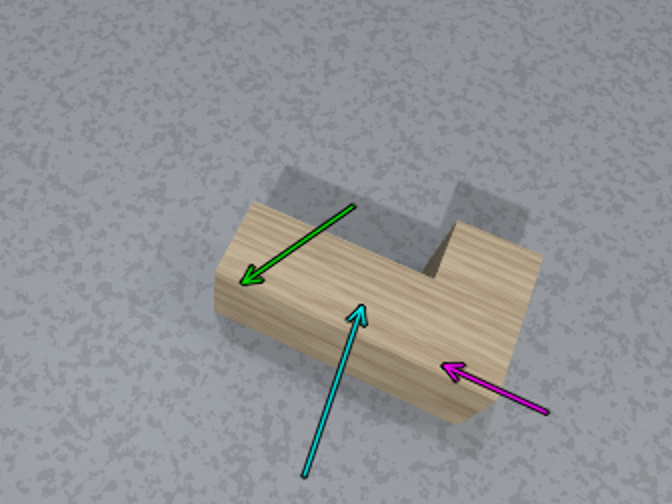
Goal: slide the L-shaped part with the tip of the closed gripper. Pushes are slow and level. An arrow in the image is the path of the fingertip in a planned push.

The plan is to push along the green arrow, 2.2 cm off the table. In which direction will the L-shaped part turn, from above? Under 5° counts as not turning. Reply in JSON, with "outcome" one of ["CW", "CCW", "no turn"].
{"outcome": "CCW"}
